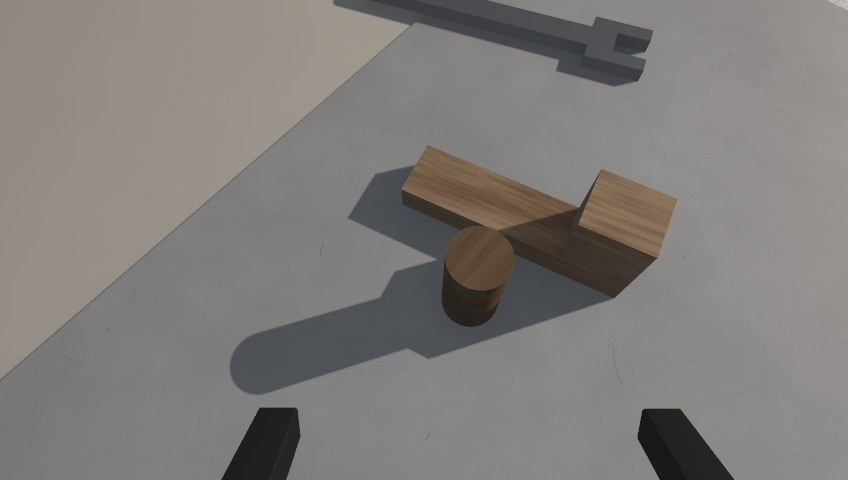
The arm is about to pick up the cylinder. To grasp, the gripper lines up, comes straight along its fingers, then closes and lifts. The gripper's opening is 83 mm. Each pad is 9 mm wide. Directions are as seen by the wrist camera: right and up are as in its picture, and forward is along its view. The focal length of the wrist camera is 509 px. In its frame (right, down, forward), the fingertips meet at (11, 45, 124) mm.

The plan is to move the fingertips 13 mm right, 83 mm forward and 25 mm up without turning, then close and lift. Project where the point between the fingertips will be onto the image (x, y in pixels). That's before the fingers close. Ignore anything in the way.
(483, 289)

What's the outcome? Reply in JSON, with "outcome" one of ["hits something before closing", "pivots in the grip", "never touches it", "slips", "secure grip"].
{"outcome": "secure grip"}

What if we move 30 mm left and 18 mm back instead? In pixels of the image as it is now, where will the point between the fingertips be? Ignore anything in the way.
(331, 454)

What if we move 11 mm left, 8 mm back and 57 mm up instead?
(424, 187)

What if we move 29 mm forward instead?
(460, 388)

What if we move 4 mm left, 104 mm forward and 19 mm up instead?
(440, 298)

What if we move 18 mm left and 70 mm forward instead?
(405, 357)

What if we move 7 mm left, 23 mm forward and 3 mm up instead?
(438, 385)

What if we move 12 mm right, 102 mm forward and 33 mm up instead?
(476, 266)

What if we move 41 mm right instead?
(639, 423)
